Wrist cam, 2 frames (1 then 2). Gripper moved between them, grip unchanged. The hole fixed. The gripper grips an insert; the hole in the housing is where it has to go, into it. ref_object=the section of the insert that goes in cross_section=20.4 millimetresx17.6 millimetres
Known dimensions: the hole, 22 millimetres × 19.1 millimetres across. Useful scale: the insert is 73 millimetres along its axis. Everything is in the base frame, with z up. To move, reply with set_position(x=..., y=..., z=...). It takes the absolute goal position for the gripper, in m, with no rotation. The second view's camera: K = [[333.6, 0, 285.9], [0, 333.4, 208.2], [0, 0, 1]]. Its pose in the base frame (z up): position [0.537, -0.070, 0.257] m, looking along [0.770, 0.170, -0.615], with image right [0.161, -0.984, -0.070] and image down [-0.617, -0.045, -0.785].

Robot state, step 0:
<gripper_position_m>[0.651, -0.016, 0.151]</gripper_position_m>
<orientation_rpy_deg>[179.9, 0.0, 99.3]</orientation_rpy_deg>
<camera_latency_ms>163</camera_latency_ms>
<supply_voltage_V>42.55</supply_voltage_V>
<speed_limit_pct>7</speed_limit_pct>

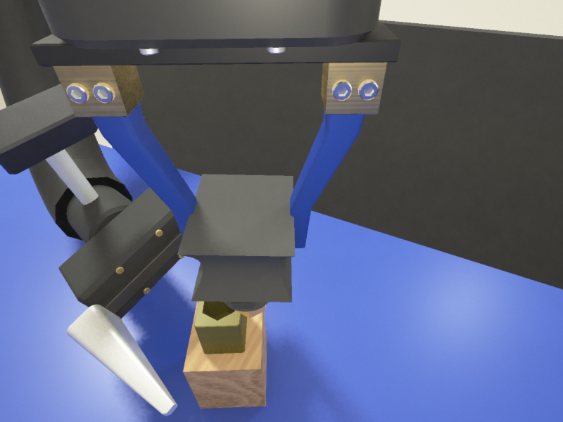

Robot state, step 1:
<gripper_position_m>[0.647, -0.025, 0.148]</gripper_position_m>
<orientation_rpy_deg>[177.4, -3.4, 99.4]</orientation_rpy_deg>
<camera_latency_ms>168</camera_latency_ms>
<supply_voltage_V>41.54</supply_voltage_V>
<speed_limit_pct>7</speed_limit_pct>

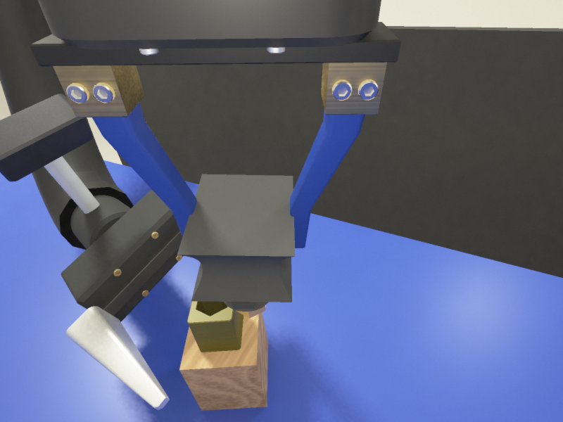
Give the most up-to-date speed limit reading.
7%
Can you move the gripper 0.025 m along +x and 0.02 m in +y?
set_position(x=0.672, y=-0.005, z=0.148)
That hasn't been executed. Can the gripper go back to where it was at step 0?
set_position(x=0.651, y=-0.016, z=0.151)
